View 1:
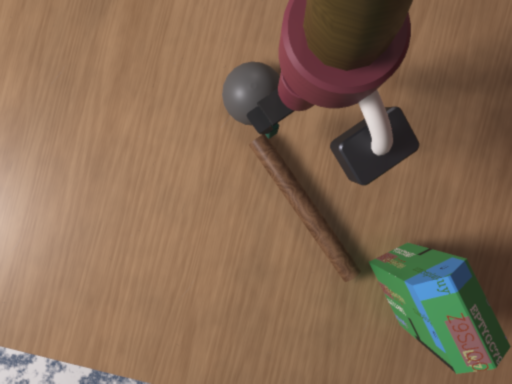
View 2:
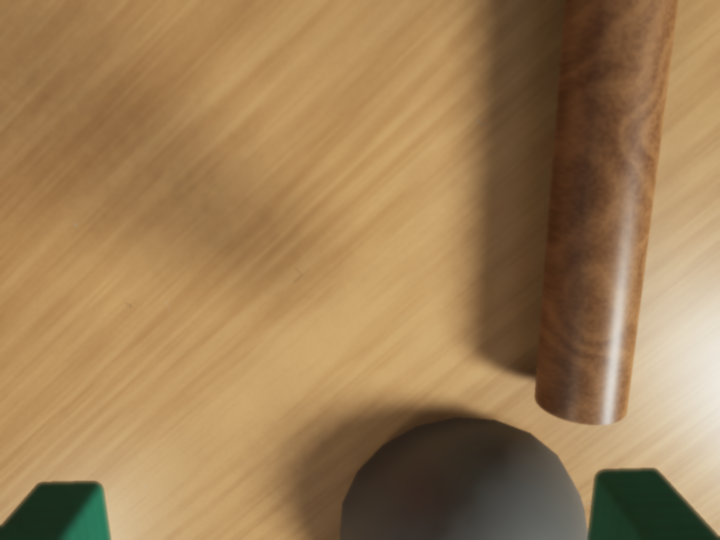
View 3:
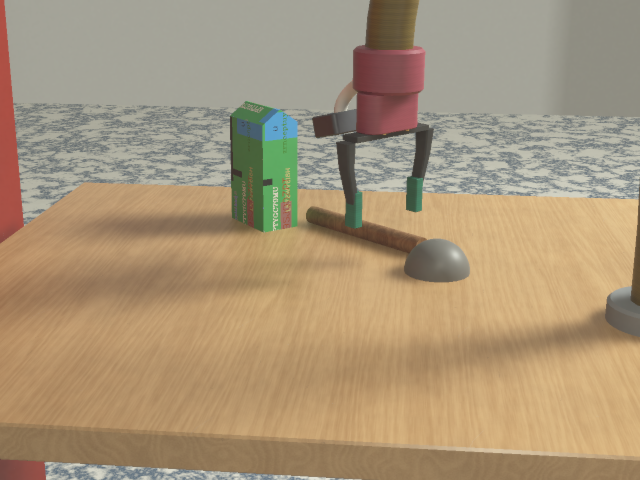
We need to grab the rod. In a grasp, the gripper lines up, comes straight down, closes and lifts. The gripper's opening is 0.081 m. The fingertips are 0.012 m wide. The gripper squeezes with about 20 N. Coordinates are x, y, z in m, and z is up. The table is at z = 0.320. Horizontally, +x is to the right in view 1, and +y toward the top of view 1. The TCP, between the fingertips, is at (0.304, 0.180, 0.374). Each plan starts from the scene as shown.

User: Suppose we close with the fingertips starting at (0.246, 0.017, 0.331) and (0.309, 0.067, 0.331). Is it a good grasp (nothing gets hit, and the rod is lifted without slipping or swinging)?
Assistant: No

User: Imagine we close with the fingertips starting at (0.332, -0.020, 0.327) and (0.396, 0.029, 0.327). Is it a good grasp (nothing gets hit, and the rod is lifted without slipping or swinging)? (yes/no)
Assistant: no

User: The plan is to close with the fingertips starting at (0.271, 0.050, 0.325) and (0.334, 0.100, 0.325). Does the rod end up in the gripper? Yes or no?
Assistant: Yes

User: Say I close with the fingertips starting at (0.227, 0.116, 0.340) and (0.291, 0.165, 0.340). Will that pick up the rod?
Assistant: No

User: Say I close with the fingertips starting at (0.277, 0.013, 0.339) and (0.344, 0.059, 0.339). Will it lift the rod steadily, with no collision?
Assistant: No.
